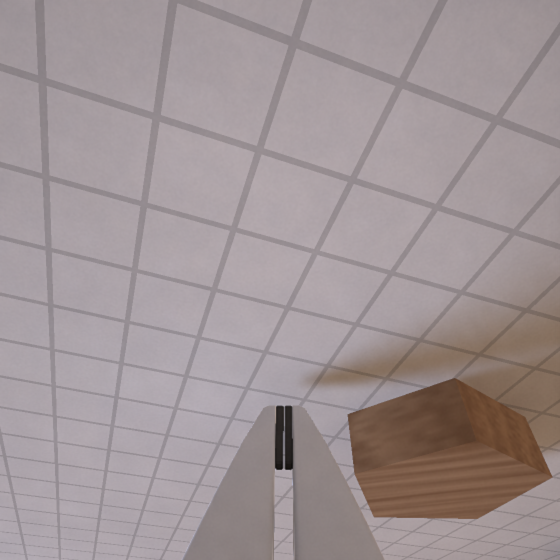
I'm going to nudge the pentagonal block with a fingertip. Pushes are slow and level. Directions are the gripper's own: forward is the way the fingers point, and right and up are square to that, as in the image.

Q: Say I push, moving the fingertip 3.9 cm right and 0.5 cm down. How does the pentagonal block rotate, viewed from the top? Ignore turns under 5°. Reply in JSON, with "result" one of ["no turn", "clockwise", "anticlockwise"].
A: {"result": "clockwise"}
